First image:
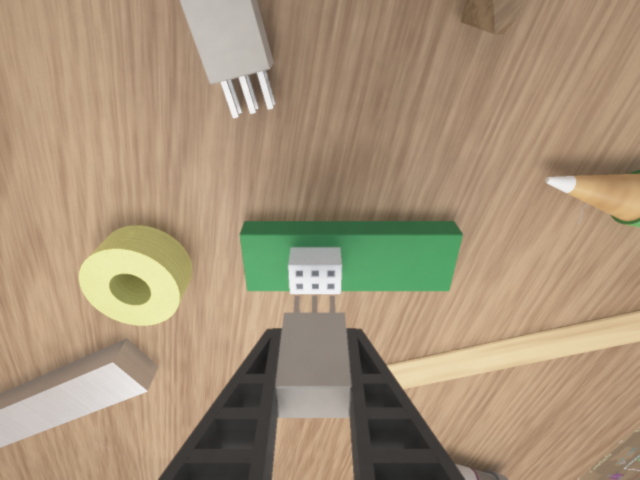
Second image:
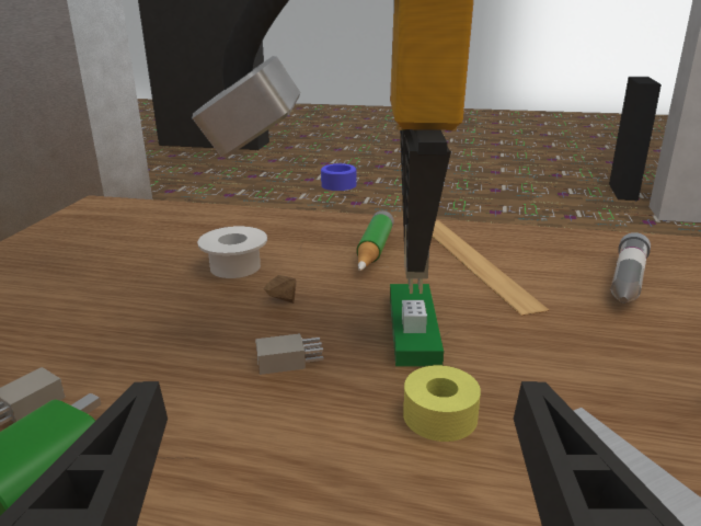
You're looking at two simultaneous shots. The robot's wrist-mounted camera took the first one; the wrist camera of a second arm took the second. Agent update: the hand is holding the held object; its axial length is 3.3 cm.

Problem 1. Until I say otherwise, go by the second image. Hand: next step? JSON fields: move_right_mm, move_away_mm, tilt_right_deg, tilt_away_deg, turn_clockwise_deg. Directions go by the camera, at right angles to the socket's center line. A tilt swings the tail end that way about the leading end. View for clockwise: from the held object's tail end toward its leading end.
{"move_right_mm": 0.0, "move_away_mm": 0.0, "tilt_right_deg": 0, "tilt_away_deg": 0, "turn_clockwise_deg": 0}
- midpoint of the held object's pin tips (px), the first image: [314, 303]
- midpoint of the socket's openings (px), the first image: [315, 280]
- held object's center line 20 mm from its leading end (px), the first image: [314, 356]
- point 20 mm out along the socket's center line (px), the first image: [314, 324]
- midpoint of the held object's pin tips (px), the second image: [415, 288]
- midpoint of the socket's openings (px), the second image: [414, 307]
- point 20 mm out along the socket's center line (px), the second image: [415, 274]
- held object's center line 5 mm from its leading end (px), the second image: [415, 280]
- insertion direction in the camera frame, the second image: [0.01, 0.91, 0.41]
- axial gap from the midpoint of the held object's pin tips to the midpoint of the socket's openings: 0.0115 m
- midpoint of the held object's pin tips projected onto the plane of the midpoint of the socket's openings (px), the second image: [414, 307]
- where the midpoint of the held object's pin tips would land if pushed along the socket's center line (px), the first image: [315, 280]
